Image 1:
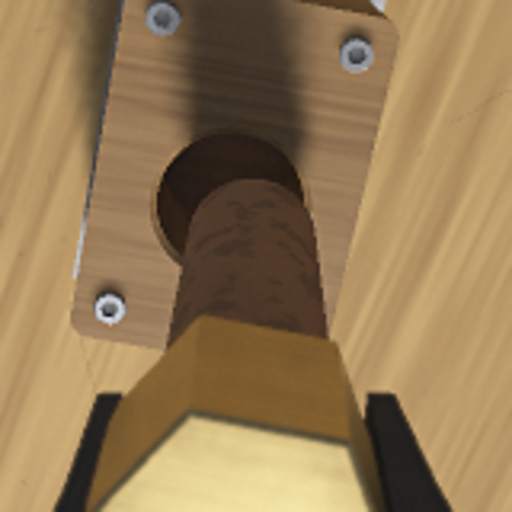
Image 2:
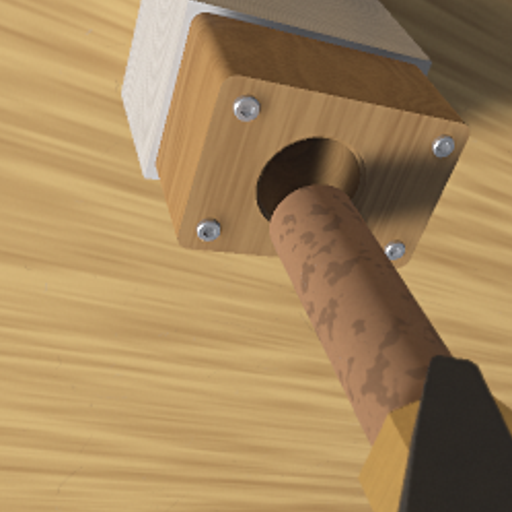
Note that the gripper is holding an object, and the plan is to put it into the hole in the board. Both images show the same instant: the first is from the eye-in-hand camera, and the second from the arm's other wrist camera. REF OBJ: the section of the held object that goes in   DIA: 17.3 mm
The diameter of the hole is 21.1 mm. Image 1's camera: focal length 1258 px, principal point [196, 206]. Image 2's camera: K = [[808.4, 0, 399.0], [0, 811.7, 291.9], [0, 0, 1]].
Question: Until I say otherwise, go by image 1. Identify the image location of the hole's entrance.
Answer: [230, 206]
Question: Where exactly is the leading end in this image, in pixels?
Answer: [251, 240]
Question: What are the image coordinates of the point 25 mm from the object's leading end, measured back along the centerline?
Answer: [249, 304]
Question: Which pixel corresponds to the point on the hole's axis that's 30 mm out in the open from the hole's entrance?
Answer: [237, 277]
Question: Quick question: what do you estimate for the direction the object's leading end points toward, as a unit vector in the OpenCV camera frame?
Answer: [0.05, -0.28, 0.96]
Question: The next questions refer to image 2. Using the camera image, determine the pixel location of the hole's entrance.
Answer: [312, 186]
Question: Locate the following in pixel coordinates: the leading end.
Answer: [312, 223]
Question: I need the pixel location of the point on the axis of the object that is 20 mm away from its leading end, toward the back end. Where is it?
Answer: [347, 284]
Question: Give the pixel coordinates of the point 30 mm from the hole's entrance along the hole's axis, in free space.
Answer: [361, 280]
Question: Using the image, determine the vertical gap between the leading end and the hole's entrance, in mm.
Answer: 8.9
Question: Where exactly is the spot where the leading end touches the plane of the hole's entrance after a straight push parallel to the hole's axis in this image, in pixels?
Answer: [300, 198]
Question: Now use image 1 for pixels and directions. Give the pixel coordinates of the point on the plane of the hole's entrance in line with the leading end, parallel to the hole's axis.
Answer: [249, 220]
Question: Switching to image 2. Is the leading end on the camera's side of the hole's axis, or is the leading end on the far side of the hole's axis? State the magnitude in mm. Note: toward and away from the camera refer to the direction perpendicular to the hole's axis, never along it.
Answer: 1.2 mm to the far side
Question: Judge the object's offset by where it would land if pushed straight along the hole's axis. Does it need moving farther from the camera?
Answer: No.
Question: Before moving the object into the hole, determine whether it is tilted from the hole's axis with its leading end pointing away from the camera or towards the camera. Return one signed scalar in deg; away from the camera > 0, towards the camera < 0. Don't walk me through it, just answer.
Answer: 2
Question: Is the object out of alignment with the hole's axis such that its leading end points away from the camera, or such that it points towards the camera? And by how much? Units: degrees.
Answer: 2 deg away
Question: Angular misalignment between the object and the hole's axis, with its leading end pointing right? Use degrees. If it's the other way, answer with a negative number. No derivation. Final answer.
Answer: -2
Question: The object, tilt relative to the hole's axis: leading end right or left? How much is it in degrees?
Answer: 2 deg left
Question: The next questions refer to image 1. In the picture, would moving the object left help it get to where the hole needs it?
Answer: Yes
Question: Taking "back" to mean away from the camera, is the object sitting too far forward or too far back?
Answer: too far back
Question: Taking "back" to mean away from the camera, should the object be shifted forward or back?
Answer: forward
